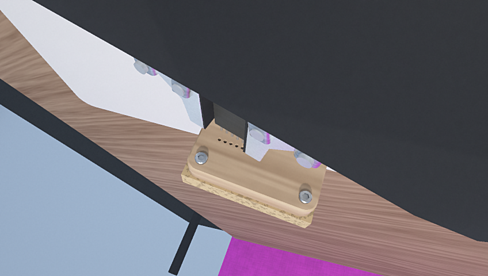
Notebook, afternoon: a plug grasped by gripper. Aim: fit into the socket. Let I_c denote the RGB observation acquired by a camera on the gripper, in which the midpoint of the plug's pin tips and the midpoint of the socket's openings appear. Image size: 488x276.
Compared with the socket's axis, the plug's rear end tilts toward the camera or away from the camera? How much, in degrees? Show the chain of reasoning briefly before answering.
Leading end at [234, 137]
10 mm back along its center line: [235, 124]
If it were straight, that would be at [236, 125]
The difference has a component of 0.5 px away from the camera
At about 2.38 px/mm, that's 0.5 / 2.38 = 0.2 mm
Its rear end leans asin(0.2 / 10) = 1° that way, so its leading end points toward the camera
=> away, 1°
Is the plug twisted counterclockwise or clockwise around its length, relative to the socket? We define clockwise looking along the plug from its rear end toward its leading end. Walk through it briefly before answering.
Across its leading end, its midline runs from [220, 129] to [249, 145]
Matched to the socket, that would run from [219, 132] to [250, 142]
So it's rolled about 13° clockwise
=> clockwise
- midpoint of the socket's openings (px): [233, 144]
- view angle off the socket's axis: 25°
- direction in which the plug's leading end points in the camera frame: [-0.03, 0.48, 0.88]
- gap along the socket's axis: 6.6 mm
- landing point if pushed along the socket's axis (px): [233, 144]
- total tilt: 3°
